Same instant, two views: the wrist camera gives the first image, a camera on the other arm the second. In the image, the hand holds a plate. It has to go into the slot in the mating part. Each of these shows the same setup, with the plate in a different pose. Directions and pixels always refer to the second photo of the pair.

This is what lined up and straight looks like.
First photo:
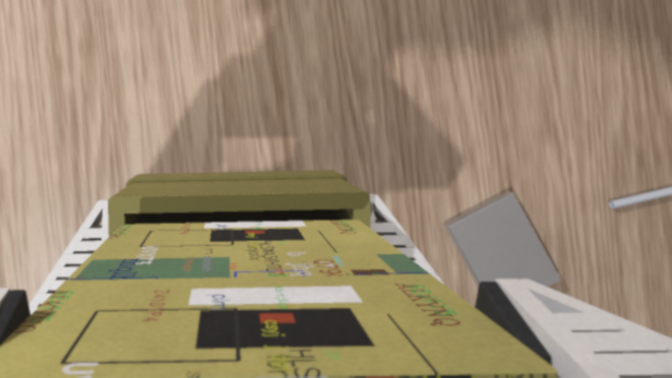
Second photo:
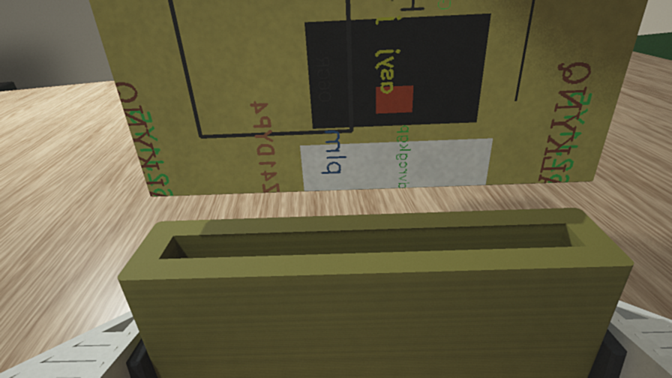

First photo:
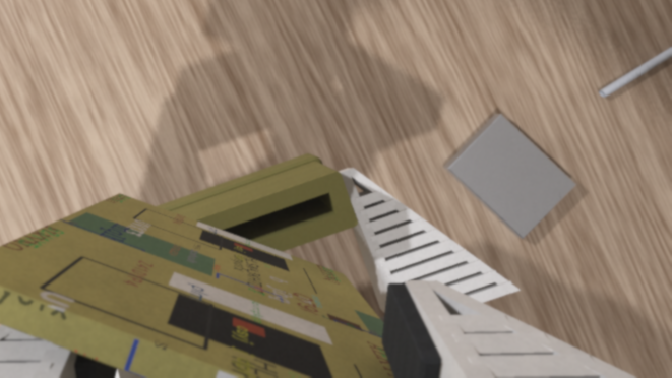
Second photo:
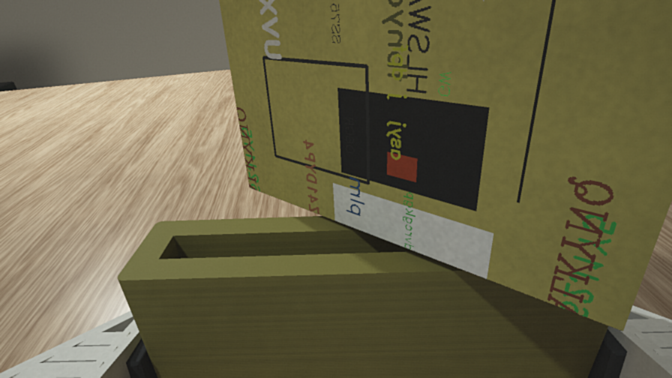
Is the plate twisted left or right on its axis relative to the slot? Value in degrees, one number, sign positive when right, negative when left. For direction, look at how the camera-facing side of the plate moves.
-38.8
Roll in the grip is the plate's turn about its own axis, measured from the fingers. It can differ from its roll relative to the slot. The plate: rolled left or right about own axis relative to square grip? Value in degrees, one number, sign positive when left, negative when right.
20.7
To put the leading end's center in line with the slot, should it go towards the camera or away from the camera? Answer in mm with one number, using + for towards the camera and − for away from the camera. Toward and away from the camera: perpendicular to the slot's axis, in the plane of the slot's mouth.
0
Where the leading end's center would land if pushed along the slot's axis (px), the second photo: (387,239)
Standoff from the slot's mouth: 1 mm

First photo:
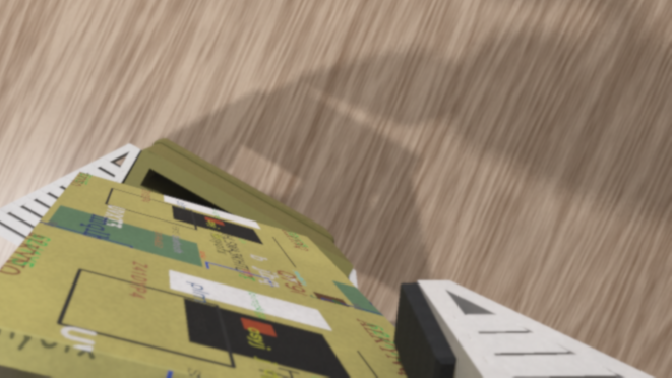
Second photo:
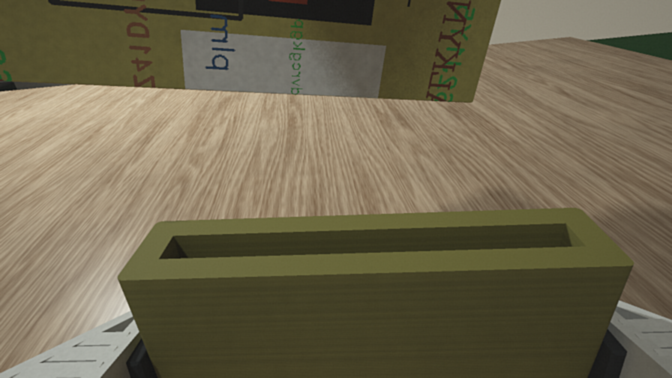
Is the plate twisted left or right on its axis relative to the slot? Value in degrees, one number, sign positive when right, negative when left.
11.9
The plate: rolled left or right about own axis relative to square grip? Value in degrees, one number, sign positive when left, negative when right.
19.0
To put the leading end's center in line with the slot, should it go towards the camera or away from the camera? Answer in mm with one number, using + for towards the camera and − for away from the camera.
4
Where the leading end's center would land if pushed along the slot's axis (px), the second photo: (278,234)
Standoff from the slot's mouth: 24 mm

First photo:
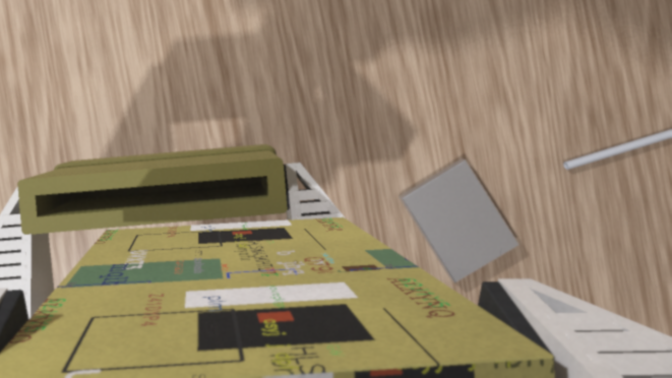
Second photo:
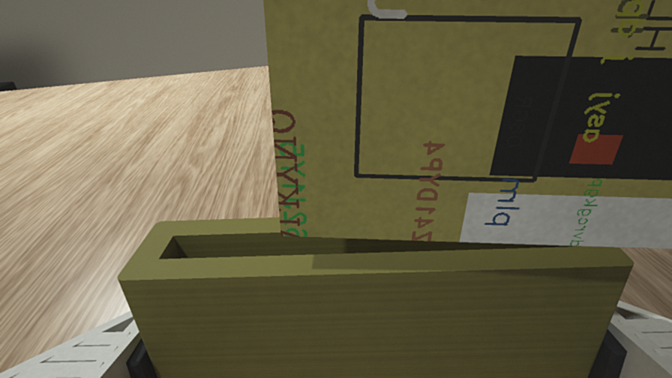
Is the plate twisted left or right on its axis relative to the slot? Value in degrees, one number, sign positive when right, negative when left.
-2.2
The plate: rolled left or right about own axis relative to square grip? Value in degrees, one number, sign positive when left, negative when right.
-1.4
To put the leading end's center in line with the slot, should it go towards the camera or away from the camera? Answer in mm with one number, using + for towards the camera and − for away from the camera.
-4
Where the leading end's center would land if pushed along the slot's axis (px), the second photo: (517,278)
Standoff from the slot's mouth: 7 mm

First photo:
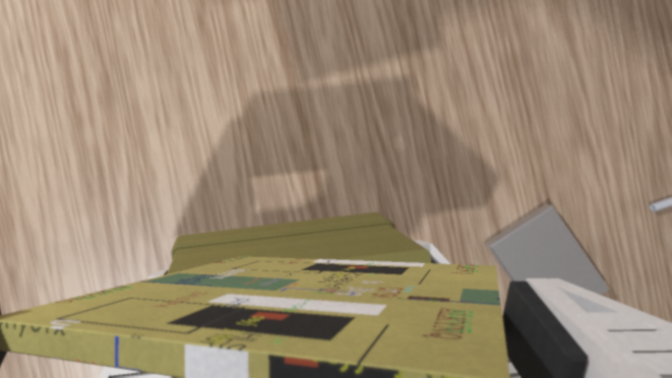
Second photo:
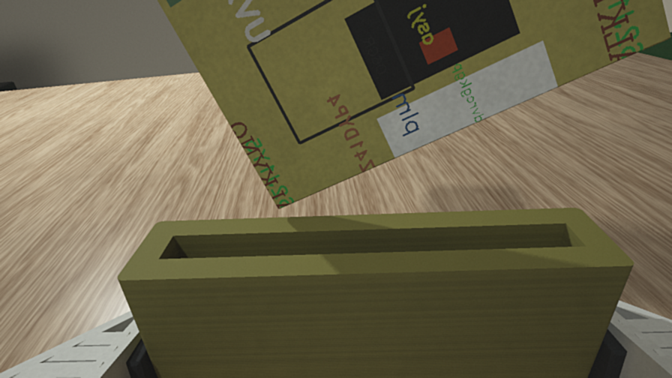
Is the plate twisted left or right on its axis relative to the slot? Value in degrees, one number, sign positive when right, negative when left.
-4.1
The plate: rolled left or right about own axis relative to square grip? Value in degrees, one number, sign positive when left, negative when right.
0.4
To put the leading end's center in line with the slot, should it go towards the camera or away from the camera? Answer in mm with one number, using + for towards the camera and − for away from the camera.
11
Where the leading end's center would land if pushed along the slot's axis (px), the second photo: (440,207)
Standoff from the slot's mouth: 14 mm
